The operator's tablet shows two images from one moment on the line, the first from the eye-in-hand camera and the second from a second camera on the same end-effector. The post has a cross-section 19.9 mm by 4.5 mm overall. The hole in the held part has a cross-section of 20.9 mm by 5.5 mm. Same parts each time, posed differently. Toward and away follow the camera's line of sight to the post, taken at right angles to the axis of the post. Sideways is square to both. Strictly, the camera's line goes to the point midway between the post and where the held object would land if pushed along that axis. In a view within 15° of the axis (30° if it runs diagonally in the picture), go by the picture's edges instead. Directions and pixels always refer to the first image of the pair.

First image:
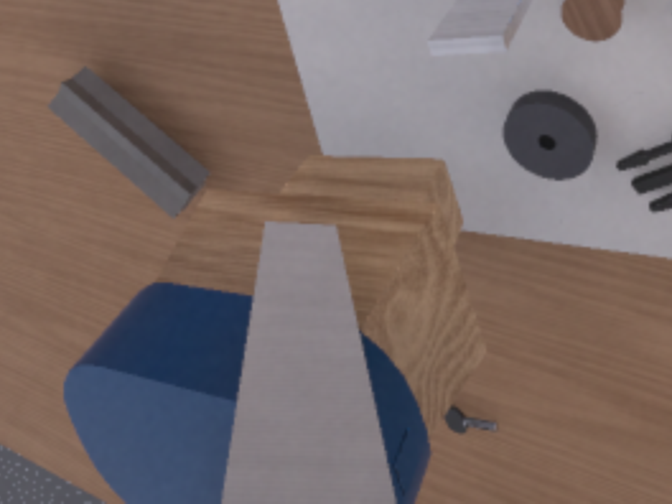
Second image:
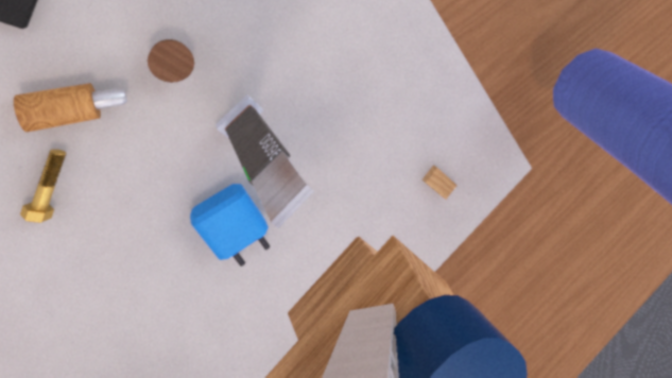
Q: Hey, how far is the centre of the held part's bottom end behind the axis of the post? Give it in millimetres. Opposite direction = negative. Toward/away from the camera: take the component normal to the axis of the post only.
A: 0.0

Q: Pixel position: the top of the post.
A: (465, 46)

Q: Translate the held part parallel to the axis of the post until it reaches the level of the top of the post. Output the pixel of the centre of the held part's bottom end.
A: (467, 47)

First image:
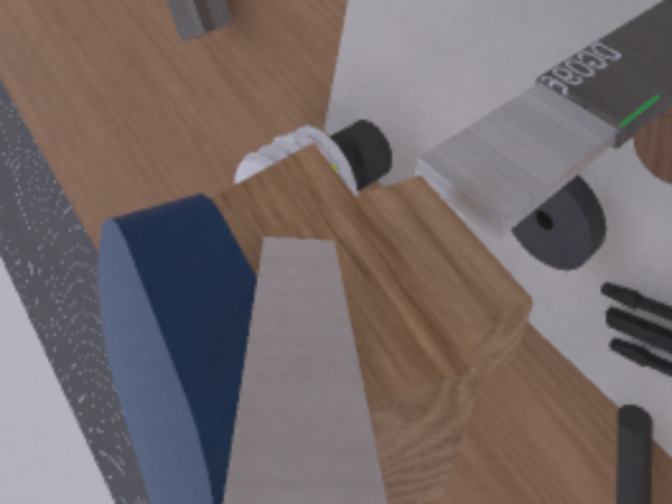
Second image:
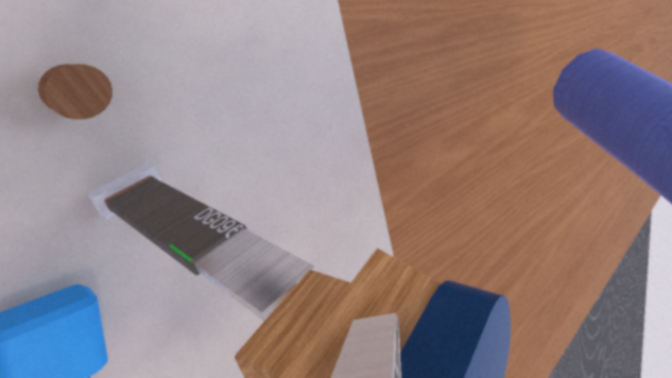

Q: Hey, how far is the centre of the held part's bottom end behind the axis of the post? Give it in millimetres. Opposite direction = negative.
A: -2.6

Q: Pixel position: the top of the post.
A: (455, 197)

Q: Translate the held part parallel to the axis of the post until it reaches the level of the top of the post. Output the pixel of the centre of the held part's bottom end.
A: (494, 236)

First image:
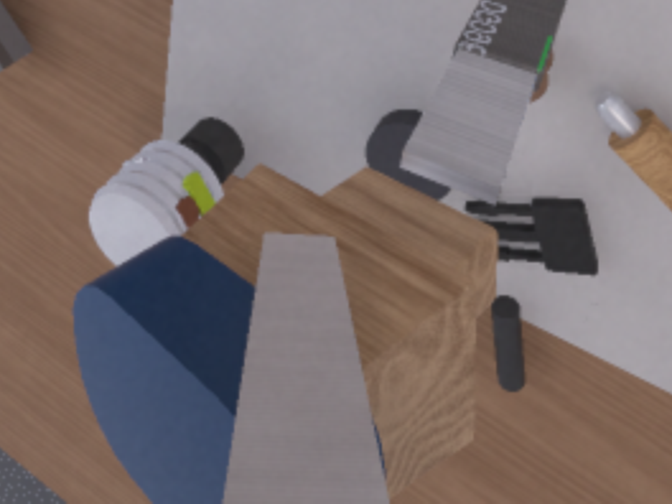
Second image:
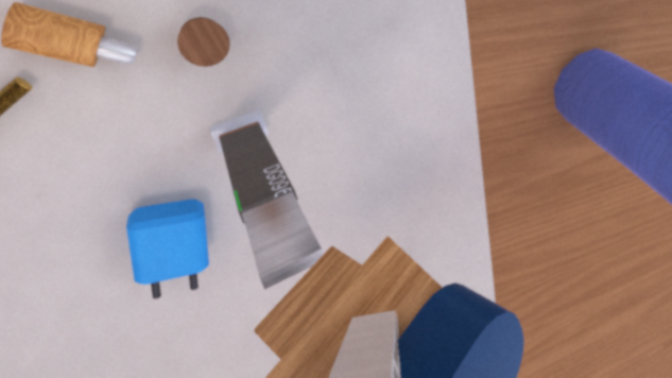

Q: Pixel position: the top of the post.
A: (448, 177)

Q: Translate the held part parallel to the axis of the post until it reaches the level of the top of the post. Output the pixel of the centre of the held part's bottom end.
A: (448, 177)

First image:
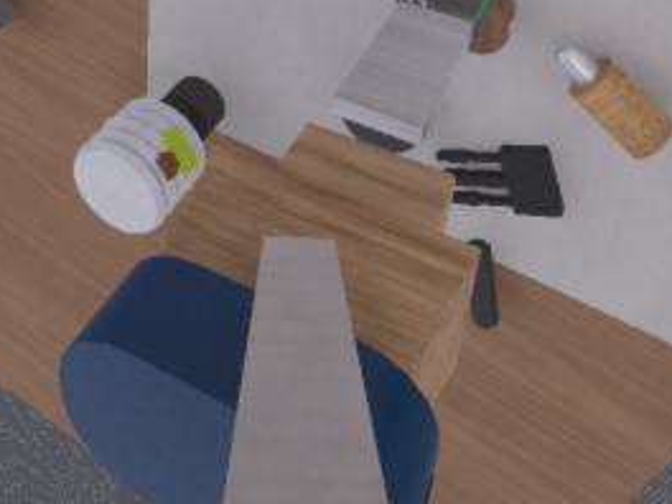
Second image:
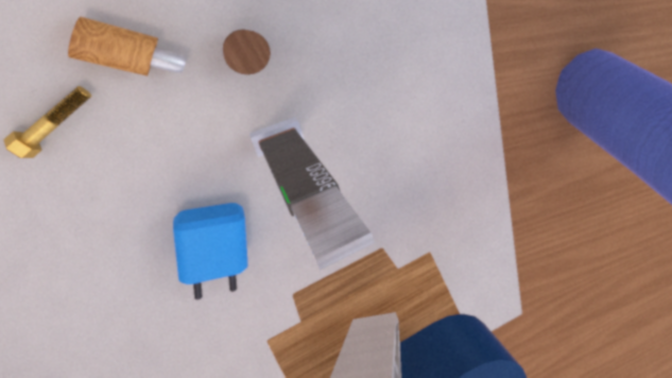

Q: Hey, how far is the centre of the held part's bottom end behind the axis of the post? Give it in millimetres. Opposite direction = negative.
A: -2.6

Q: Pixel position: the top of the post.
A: (376, 121)

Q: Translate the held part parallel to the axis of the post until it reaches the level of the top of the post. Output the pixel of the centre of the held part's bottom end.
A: (401, 125)

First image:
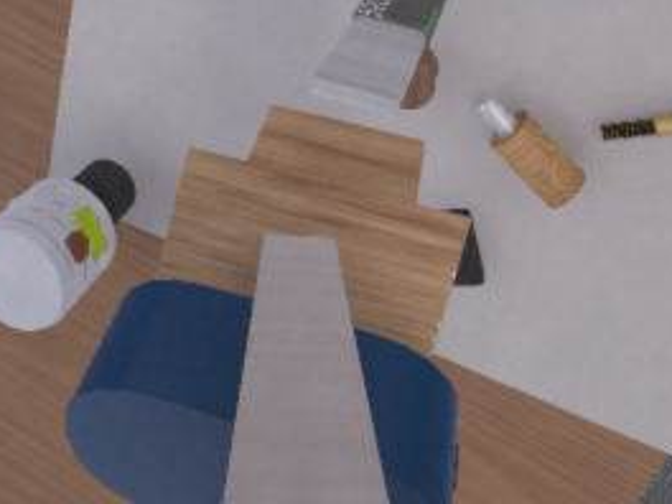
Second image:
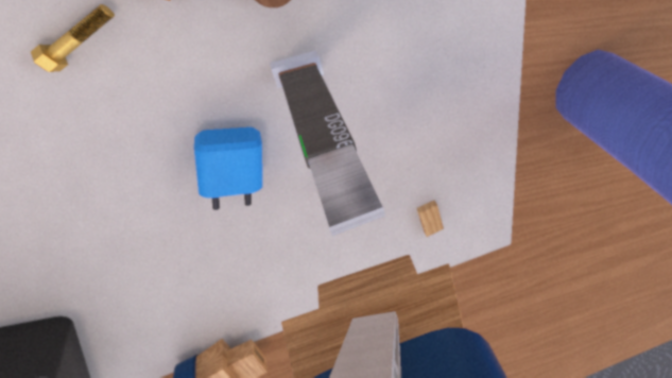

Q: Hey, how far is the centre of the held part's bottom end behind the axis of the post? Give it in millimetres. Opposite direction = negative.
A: -3.9

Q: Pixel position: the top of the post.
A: (353, 97)

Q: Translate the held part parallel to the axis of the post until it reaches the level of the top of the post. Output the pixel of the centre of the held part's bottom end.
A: (372, 90)

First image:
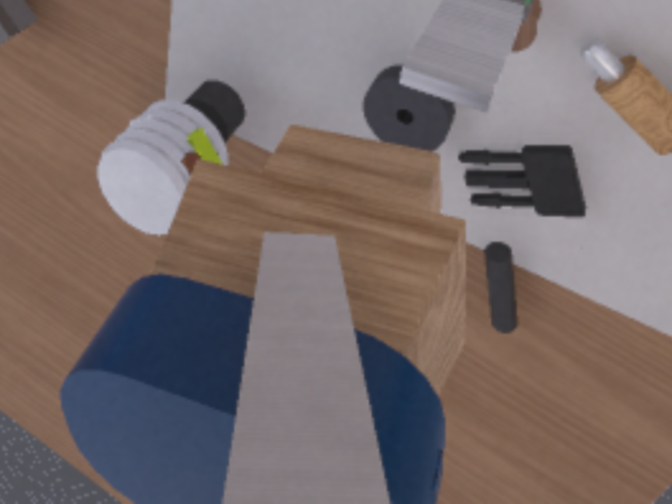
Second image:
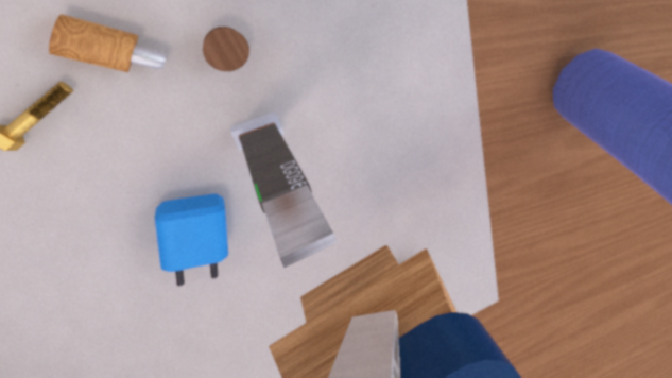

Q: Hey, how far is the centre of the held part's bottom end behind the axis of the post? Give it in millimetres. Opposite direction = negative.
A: 3.1

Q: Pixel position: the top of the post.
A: (444, 90)

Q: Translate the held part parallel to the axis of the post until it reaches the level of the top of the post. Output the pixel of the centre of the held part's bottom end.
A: (410, 83)
